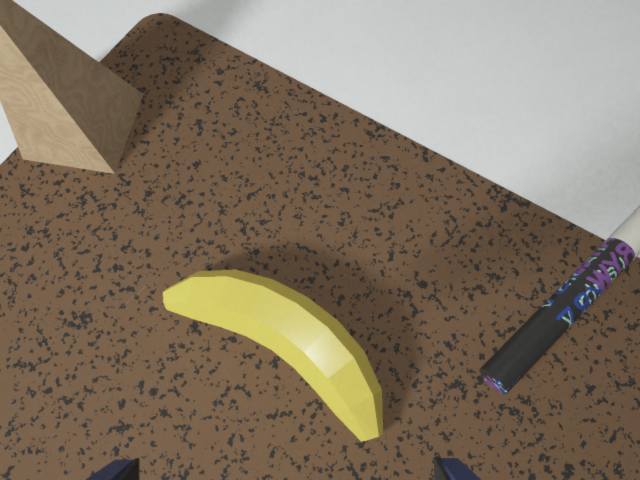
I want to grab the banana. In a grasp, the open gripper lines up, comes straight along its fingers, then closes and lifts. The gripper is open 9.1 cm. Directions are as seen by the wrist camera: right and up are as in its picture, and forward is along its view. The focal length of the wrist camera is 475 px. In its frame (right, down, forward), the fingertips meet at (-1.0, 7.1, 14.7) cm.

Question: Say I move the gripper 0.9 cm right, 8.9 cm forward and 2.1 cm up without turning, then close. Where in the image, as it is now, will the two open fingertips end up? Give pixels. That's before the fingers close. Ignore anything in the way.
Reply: (225, 339) and (408, 339)

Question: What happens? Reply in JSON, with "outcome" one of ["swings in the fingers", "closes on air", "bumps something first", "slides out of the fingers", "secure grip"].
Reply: {"outcome": "secure grip"}
